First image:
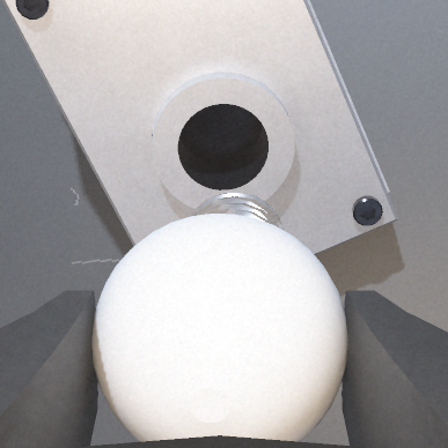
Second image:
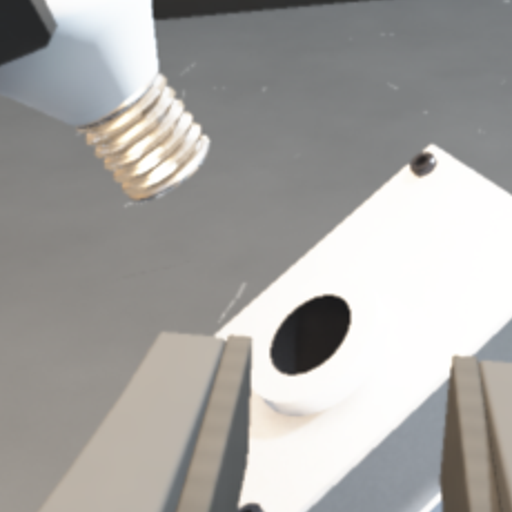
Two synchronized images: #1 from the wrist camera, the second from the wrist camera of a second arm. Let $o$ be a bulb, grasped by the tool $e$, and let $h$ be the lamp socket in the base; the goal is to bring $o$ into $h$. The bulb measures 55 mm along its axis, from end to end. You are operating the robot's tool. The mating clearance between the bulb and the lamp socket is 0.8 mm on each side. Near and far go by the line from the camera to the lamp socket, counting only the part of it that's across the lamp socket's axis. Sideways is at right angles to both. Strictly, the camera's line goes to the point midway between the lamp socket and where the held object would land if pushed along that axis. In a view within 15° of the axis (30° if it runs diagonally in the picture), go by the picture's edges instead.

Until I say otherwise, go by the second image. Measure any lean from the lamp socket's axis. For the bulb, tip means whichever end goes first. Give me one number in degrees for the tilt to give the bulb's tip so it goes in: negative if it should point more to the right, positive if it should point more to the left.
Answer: -4°
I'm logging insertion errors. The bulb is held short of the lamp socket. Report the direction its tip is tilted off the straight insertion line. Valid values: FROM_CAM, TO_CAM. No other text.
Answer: TO_CAM
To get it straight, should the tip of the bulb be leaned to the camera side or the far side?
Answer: Lean it 5° to the far side.
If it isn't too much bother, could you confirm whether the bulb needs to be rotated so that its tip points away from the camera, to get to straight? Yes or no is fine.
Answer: Yes
